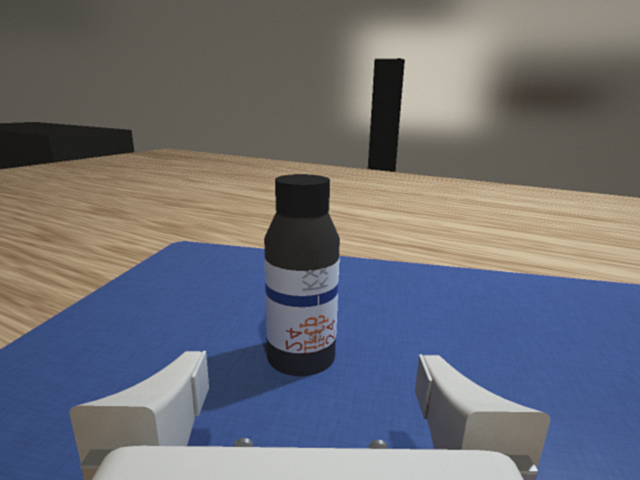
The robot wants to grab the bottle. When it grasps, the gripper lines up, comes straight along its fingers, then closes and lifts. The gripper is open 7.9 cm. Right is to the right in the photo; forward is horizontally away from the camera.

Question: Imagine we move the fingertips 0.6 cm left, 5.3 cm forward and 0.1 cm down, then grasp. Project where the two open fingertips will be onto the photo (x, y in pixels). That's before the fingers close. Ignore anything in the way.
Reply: (222, 303) and (380, 306)

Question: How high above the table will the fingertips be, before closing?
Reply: 4.6 cm

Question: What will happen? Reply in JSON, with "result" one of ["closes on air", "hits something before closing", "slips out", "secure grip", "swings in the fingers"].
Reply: {"result": "closes on air"}
